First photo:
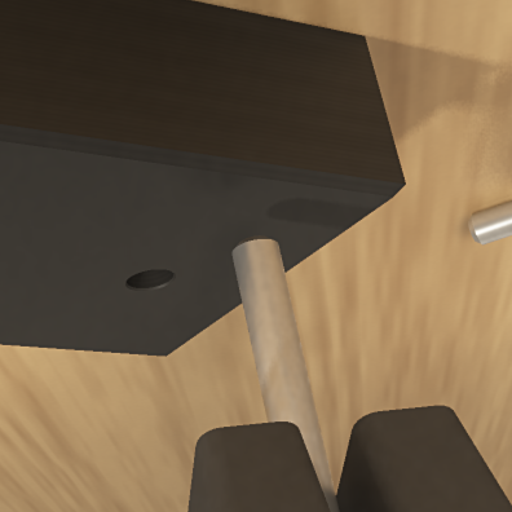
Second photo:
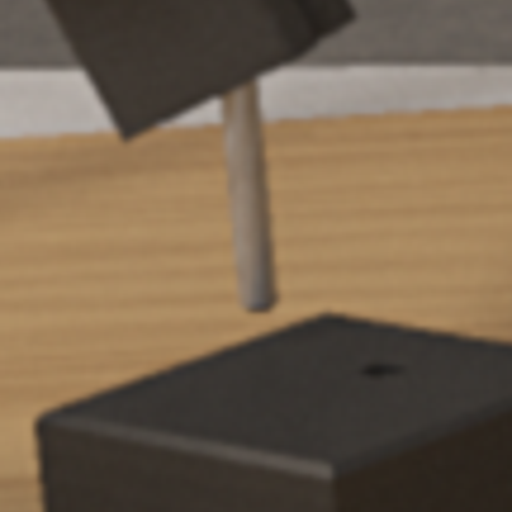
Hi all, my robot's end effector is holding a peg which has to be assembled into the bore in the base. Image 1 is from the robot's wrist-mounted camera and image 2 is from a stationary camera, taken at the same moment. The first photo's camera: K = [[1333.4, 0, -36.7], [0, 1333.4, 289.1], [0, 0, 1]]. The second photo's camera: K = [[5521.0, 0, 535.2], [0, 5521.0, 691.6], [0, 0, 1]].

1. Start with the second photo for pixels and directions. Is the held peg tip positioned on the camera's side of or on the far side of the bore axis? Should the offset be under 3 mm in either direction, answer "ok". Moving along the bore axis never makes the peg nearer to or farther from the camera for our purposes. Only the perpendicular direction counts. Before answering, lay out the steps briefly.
The second photo: tip at (259, 310), bore at (384, 368)
The first photo: tip at (253, 242), bore at (150, 280)
Let g be the gap along the axis, d the offset away from the second photo's camera, and s the offset to the right in the second photo
s ≈ -12.1 mm
In the second photo it looks 7.1 mm out along the axis: 0.96 g + 0.27 d = 7.1
In the first photo it looks 9.7 mm across the axis (right is positive): 0.99 d + 0.16 s = 9.7
Solving: g = 4.1 mm, d = 11.8 mm
Final answer: far side
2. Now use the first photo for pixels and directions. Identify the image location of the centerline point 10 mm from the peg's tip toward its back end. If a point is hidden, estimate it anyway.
(276, 345)
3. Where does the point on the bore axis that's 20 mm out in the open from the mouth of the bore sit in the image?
(185, 469)
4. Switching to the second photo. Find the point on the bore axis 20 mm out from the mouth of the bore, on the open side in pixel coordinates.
(367, 176)
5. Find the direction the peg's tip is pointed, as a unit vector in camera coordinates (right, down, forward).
[0.07, 0.94, 0.33]
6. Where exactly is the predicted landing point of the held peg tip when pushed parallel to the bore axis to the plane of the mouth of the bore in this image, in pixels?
(263, 348)
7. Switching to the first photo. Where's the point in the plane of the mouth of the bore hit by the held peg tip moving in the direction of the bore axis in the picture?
(244, 202)
